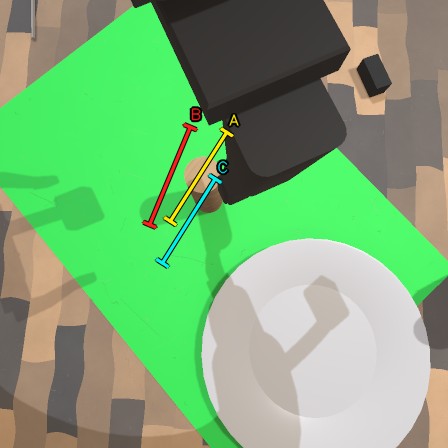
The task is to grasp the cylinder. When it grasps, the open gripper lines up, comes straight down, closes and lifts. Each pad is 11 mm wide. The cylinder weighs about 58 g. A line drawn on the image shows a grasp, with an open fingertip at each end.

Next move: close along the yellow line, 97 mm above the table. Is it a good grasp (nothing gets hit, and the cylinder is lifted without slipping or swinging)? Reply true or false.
true
